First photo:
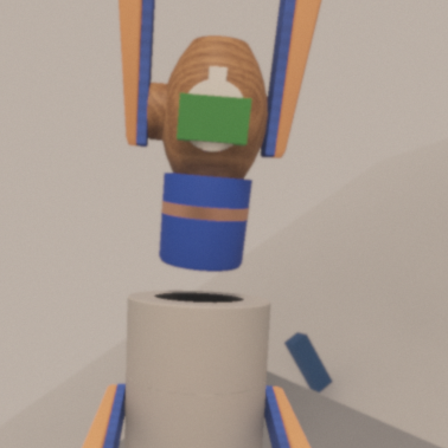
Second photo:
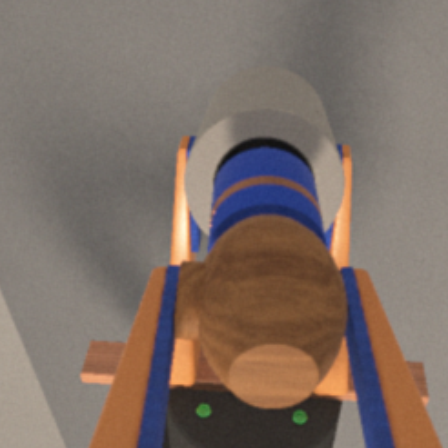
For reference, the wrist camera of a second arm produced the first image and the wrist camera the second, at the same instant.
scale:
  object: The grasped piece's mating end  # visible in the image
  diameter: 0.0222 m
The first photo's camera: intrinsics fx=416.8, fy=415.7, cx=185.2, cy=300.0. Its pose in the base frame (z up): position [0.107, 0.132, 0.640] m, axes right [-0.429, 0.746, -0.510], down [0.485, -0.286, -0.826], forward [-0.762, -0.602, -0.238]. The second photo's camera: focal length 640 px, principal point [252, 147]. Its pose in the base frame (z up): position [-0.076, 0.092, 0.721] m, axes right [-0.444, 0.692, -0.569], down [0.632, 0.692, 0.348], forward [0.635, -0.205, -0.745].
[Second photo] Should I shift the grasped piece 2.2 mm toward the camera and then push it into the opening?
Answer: No. That move goes the wrong way. Swing the grasped piece's tail end 2° left and 11° toward the camera, pivoting on its tip. Move the grasped piece 2.2 mm away from the camera. Then slide it straight in.
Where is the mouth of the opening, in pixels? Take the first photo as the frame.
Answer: [198, 297]
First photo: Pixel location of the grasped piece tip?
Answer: [200, 261]
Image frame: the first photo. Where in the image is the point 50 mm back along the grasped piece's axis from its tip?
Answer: [220, 49]
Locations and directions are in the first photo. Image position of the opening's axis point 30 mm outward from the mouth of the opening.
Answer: [203, 180]
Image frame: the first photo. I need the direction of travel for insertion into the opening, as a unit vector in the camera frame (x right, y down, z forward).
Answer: [-0.04, 0.99, 0.12]
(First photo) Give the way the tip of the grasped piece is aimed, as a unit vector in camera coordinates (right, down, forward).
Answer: [-0.08, 0.95, 0.30]
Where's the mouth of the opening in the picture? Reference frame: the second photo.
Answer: [264, 185]
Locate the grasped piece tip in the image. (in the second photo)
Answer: [264, 190]
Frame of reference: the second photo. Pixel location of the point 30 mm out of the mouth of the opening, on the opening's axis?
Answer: [262, 242]
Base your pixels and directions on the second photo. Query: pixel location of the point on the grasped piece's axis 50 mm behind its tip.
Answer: [273, 372]
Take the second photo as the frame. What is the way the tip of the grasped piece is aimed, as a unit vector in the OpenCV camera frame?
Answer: [-0.01, -0.47, 0.88]
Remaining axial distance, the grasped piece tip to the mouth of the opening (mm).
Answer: 9.2 mm
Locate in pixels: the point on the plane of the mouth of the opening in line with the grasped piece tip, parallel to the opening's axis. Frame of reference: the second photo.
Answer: [264, 176]
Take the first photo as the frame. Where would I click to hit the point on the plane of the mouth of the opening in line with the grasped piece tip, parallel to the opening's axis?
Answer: [198, 296]
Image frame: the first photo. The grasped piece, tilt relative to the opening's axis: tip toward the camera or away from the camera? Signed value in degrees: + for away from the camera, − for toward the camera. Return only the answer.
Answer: 11
